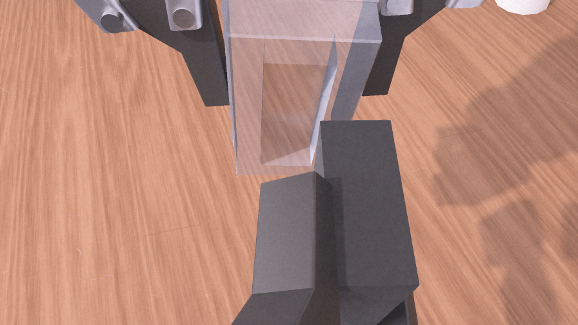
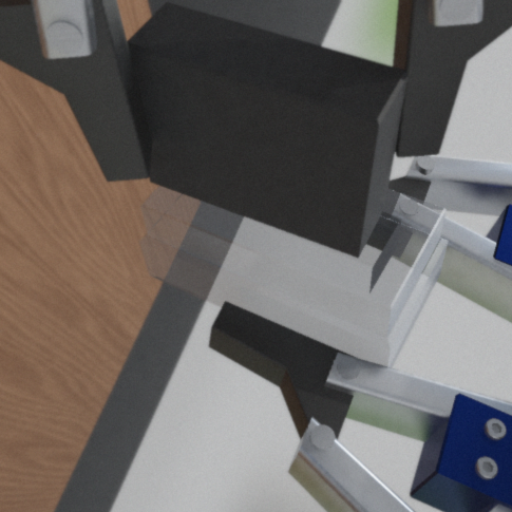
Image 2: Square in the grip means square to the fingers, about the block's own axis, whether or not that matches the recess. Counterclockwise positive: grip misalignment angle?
-29.0°
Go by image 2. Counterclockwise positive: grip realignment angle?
+29.0°
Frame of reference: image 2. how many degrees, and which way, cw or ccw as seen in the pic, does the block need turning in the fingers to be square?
29.0° ccw
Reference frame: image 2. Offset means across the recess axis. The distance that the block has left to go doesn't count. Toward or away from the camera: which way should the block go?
Away from the camera
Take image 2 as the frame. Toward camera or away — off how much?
9.4 mm toward the camera.
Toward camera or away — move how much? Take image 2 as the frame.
9.4 mm away from the camera.
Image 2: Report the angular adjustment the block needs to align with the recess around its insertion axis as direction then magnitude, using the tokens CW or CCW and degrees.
CW 3.6
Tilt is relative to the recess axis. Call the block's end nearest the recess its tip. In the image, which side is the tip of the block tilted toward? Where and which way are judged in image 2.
Left
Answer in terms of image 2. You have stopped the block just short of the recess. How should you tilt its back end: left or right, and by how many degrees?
Left, 2.1°
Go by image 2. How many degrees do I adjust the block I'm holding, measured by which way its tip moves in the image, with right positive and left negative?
2.1°
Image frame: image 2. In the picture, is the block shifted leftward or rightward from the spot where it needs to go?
It's shifted leftward.
